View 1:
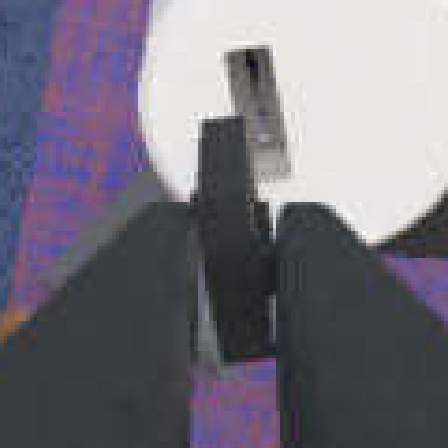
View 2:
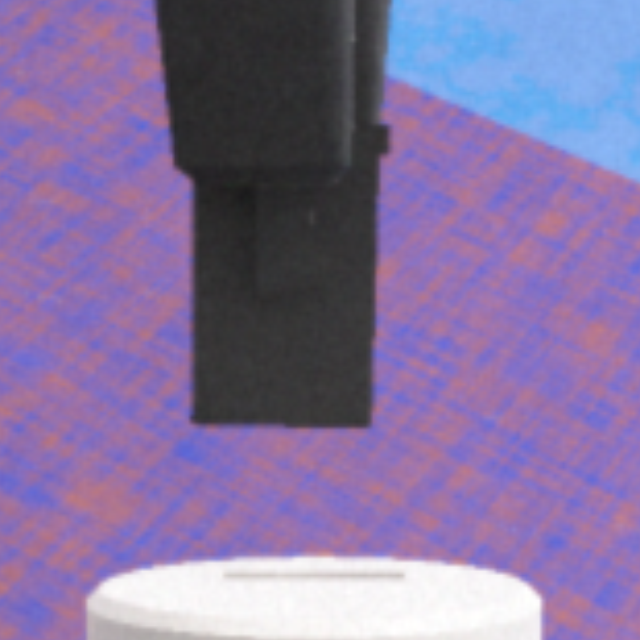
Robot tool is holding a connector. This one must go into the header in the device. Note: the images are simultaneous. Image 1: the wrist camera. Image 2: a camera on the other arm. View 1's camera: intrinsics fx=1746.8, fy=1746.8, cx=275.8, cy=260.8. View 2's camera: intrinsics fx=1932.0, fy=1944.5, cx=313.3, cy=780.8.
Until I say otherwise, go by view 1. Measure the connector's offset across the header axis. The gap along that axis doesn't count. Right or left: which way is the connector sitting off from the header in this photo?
left
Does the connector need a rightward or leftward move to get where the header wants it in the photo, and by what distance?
Rightward, 3 mm
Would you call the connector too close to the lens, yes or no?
No
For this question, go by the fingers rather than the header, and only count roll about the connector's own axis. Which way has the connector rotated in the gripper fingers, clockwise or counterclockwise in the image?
Counterclockwise
